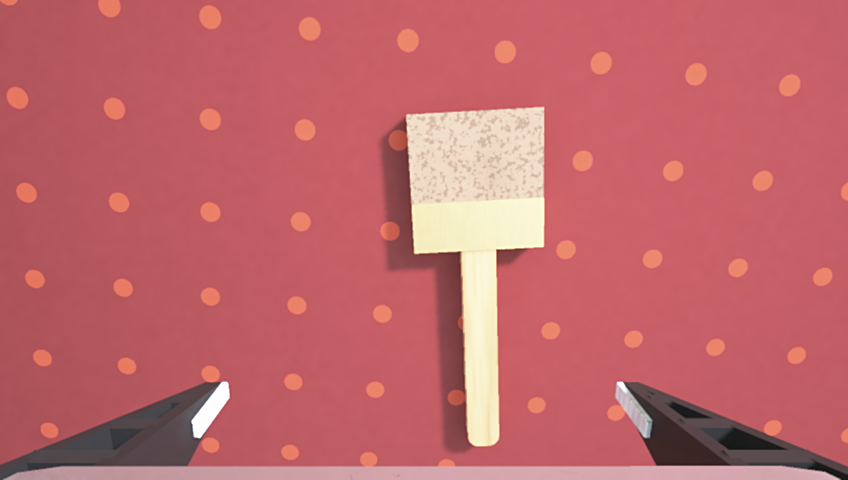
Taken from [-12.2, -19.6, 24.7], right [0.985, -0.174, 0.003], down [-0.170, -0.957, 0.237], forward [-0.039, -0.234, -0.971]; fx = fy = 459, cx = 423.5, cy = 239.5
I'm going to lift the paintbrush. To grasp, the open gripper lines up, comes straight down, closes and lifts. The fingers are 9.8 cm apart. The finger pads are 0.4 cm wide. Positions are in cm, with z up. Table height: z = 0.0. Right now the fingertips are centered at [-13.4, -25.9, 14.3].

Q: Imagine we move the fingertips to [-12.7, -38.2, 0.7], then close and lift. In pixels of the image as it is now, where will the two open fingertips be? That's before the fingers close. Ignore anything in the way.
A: [387, 440] and [549, 440]

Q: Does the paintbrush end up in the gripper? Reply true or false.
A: false

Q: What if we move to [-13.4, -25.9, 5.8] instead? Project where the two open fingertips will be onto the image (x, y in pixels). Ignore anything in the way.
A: [309, 280] and [535, 280]
